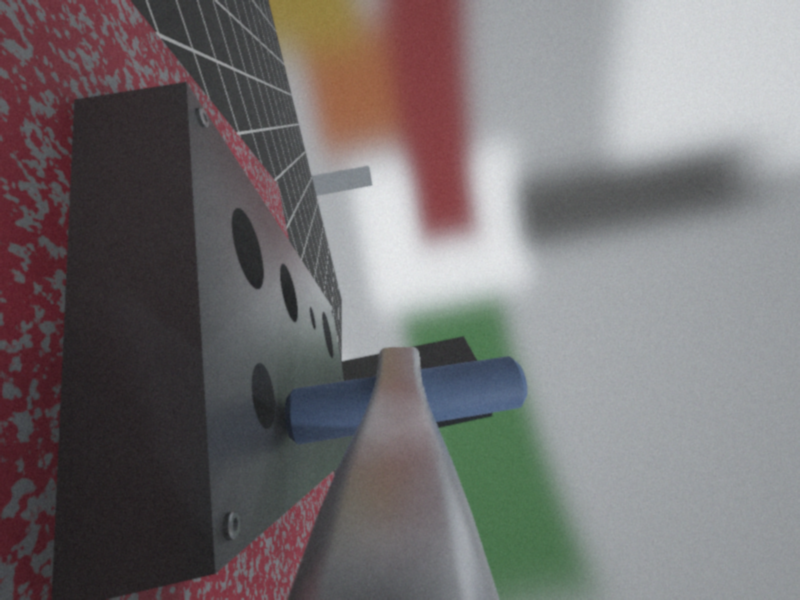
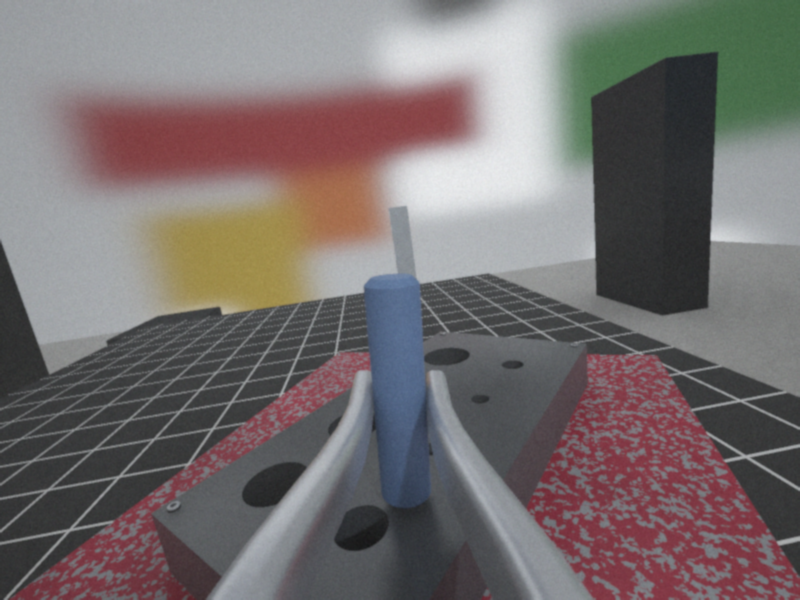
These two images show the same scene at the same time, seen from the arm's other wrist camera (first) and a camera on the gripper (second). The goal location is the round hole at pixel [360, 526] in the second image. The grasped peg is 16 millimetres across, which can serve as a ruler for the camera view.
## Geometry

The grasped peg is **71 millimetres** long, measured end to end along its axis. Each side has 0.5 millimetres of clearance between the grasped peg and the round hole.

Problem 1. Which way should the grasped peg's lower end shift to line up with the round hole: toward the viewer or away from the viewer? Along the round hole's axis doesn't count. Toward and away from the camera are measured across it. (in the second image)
toward
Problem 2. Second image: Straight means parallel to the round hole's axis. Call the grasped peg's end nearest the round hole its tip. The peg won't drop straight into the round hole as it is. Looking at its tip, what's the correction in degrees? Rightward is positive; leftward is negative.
+4°
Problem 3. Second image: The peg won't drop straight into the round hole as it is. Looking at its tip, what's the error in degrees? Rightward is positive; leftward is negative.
-4°
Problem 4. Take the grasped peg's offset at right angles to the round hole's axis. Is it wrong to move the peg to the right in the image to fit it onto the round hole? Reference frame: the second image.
Yes
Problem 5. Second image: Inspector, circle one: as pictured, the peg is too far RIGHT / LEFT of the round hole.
Right
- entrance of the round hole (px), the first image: [264, 395]
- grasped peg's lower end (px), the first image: [289, 417]
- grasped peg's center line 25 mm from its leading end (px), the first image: [373, 403]
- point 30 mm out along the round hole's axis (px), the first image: [377, 371]
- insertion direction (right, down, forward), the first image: [-0.98, 0.19, -0.06]
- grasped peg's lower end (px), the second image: [406, 494]
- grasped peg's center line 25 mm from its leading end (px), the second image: [401, 423]
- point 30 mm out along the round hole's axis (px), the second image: [344, 437]
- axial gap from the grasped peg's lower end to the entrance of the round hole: 0.0016 m
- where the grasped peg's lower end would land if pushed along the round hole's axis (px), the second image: [407, 498]
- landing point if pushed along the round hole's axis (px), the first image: [284, 418]
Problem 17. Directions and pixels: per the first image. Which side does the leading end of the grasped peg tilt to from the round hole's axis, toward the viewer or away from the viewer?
toward
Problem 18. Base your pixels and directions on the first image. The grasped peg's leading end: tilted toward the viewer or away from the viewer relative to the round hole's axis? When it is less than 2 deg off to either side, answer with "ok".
toward
